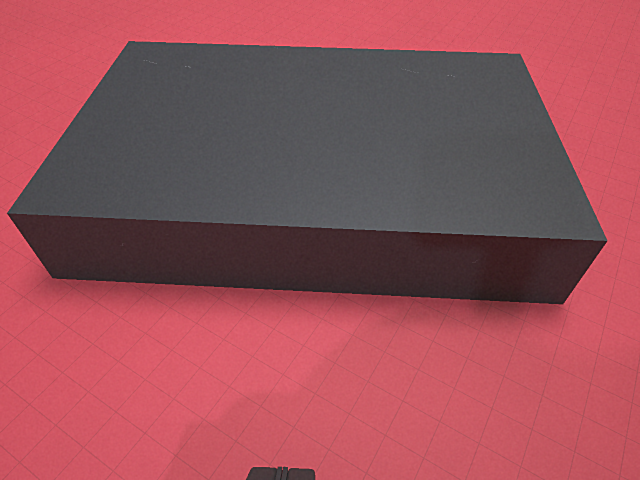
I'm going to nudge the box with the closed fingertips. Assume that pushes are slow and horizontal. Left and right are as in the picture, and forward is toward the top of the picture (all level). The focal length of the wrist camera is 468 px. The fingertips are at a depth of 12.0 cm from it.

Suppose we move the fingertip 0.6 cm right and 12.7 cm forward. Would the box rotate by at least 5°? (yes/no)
no
